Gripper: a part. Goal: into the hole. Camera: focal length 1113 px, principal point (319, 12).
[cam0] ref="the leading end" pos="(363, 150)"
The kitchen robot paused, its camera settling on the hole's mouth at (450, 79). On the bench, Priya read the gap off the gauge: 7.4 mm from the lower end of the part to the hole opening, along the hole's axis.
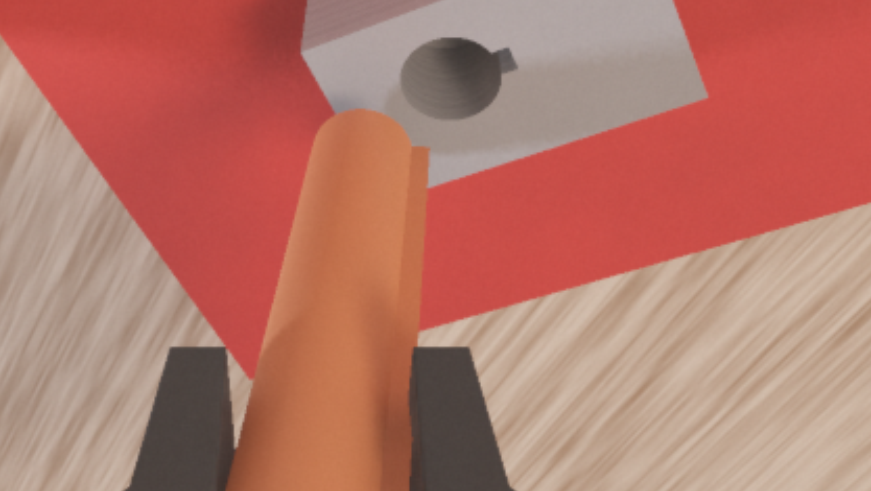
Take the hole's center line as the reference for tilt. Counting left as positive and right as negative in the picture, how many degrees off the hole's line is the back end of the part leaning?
3°
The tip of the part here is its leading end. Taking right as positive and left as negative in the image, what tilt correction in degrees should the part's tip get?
-3°
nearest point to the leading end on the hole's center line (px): (452, 110)
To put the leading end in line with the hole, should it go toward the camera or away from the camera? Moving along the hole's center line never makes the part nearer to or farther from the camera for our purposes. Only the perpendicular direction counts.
toward
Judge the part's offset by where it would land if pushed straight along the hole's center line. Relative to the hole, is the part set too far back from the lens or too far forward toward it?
Too far back from the lens, 6.9 mm.
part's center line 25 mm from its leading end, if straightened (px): (358, 277)
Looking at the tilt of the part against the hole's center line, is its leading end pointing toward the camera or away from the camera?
away
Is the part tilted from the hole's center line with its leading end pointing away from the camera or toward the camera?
away
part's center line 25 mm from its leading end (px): (345, 254)
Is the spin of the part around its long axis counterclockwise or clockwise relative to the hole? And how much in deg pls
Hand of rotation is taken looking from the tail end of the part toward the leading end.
clockwise, 26°
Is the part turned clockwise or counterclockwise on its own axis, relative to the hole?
clockwise
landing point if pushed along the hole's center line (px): (364, 119)
